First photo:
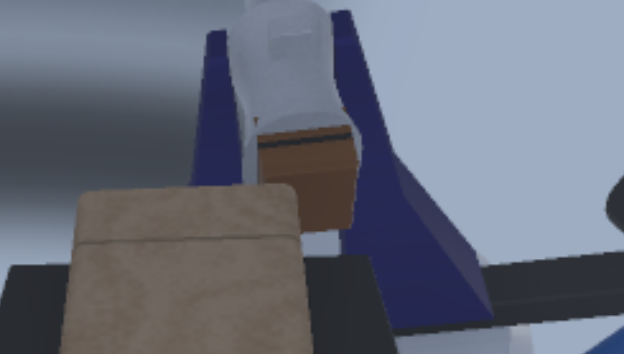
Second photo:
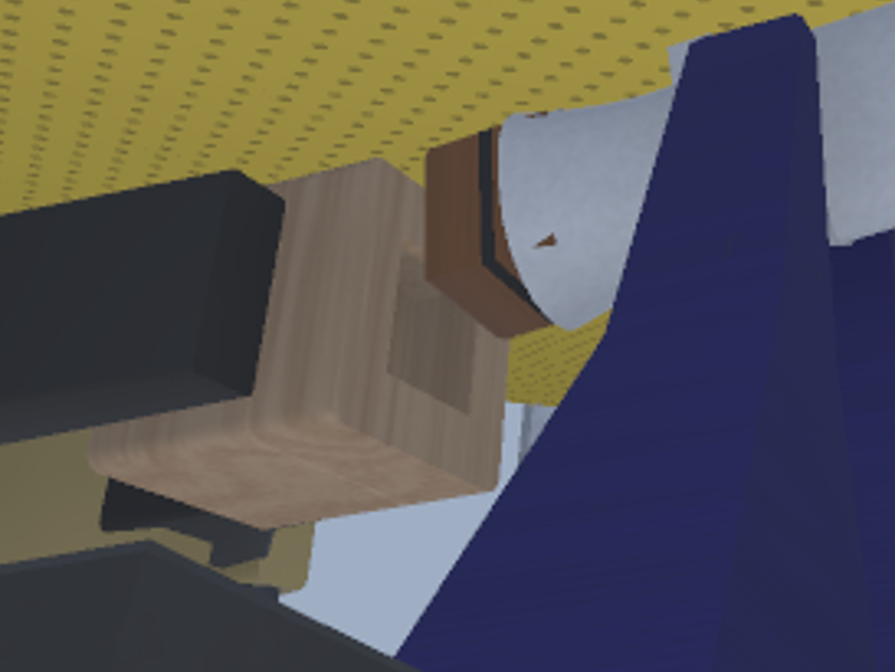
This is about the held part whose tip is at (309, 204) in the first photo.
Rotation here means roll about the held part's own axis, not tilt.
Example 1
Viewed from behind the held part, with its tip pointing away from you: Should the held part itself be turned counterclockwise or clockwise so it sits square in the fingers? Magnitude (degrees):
5.1 degrees clockwise
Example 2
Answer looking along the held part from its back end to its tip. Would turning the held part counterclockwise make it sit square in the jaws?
no
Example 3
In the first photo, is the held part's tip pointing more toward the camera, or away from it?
toward
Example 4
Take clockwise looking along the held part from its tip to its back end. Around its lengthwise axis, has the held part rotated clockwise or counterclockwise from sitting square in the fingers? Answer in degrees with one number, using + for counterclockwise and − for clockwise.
-5.1
